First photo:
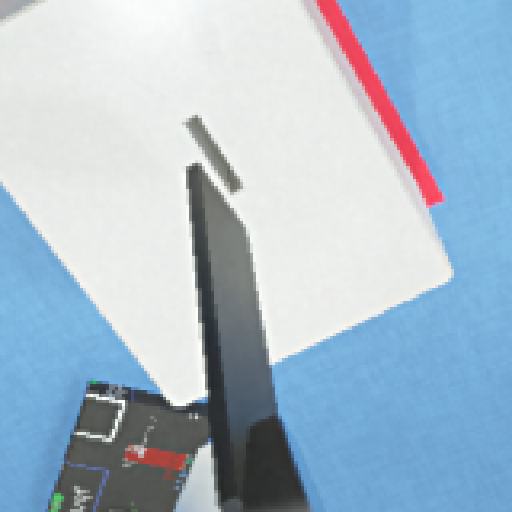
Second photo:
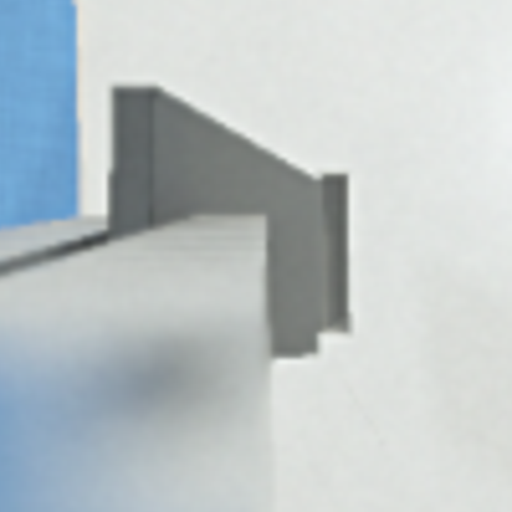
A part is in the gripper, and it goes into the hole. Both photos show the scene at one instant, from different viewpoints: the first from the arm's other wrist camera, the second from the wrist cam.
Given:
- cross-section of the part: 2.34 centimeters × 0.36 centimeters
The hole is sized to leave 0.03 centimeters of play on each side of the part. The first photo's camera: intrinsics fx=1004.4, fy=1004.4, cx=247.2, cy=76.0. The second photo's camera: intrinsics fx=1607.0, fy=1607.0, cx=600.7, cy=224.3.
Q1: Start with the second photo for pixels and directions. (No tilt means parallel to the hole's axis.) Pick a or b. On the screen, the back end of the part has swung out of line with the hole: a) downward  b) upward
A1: b
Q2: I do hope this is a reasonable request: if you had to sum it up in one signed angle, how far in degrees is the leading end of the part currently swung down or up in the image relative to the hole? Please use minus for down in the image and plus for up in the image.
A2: -8°
